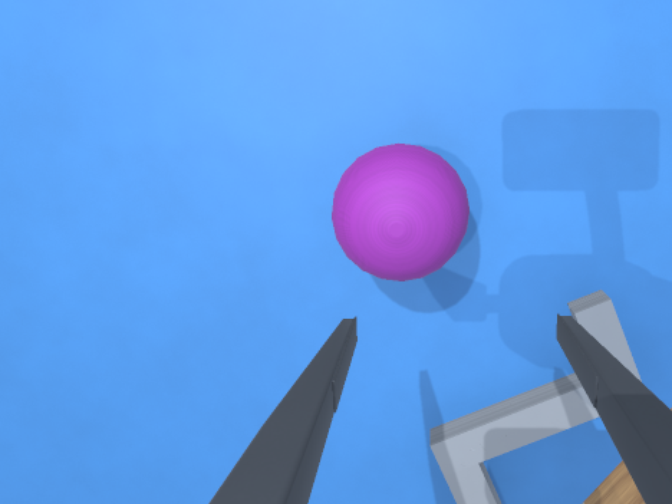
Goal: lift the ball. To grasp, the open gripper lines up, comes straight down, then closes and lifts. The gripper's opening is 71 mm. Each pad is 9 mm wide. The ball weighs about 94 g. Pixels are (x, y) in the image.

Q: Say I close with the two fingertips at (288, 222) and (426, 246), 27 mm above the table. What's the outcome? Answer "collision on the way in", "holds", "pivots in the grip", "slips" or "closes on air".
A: collision on the way in
